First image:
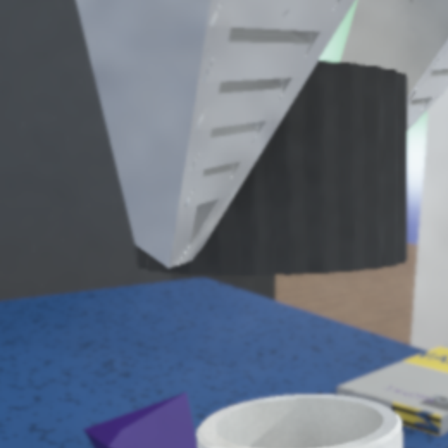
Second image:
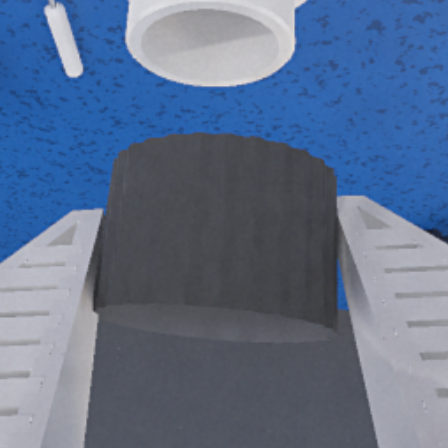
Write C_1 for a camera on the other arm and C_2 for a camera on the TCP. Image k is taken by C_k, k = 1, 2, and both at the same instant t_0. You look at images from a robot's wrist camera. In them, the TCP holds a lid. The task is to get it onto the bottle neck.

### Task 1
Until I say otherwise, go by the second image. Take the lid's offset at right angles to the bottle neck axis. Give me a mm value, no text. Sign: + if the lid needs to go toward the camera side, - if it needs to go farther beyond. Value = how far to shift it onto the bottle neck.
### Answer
0.9
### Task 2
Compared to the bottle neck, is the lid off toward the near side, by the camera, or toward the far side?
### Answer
Toward the far side, 0.9 mm.
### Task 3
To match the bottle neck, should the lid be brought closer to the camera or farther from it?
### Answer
Closer
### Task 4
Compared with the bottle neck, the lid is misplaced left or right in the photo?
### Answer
Right
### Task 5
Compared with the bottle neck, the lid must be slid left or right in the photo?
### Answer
Left
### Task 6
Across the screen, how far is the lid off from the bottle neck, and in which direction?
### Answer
3.3 mm to the right
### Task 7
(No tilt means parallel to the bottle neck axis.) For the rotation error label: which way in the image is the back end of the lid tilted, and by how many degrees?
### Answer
Left, 2°
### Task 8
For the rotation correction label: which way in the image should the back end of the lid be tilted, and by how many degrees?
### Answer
Right, 2°
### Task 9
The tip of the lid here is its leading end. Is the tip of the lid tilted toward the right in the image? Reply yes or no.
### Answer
yes
